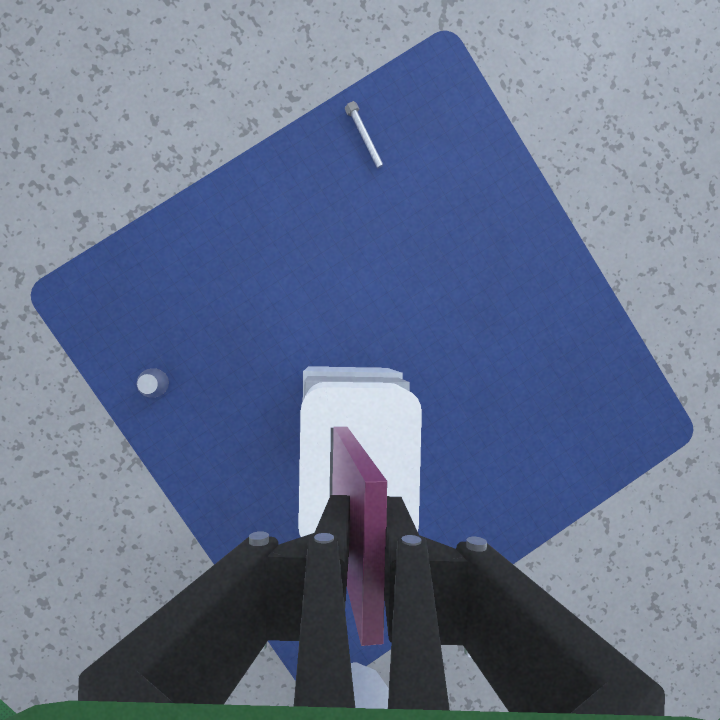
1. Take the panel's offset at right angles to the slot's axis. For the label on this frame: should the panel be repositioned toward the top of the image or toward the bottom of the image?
Bottom
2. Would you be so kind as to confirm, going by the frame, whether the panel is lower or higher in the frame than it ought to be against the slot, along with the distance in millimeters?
Higher, 7 mm
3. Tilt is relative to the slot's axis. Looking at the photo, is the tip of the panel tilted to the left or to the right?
To the left.
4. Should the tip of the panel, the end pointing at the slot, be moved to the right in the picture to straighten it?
Yes
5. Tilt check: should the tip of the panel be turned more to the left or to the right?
right
